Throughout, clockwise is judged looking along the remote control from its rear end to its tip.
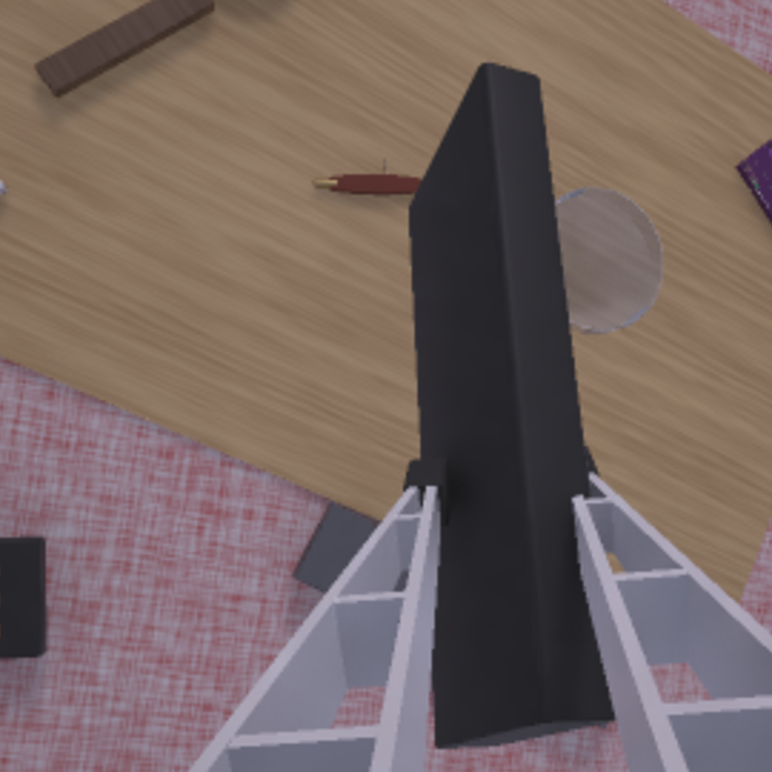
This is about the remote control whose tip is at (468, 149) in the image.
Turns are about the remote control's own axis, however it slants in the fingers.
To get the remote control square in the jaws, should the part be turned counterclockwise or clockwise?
Counterclockwise
